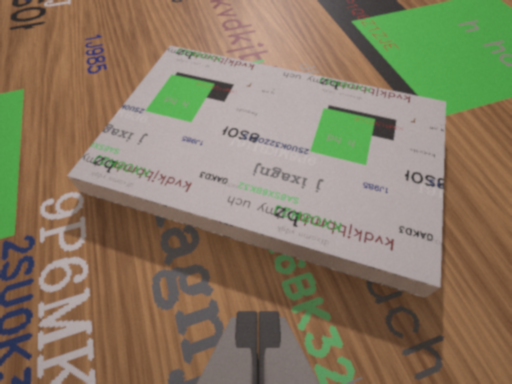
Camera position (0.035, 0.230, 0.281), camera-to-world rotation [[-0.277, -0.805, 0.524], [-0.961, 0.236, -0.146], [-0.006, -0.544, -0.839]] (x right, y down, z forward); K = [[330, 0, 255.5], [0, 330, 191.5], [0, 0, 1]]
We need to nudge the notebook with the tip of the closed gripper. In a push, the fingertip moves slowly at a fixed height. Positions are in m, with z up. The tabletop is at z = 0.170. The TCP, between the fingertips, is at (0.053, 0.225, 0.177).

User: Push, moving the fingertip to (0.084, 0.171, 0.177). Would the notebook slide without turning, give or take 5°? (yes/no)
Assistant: no
